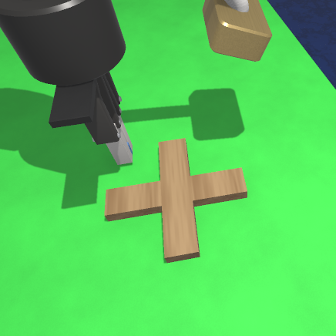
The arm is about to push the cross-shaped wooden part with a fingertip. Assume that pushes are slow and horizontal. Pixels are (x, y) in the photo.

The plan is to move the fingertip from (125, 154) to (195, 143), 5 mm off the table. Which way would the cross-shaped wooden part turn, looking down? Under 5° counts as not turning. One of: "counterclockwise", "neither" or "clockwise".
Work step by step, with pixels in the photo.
In the photo, it goes mostly right.
The center of mass is at (177, 193).
The push's line passes above the center of mass.
Pushing right, above the center of mass, turns it clockwise.
Answer: clockwise
